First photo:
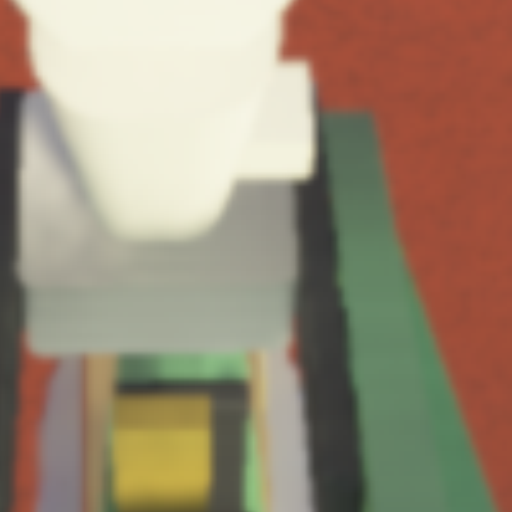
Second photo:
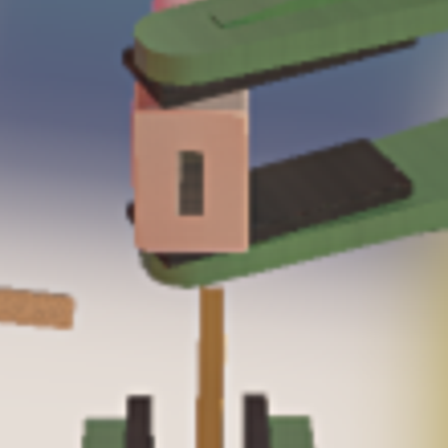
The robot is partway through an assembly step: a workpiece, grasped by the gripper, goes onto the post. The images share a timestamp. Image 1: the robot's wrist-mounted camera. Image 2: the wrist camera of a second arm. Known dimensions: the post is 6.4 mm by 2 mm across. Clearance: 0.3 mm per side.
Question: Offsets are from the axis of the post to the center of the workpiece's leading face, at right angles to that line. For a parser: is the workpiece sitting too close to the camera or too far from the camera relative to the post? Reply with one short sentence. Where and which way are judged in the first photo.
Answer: It is too far from the camera.
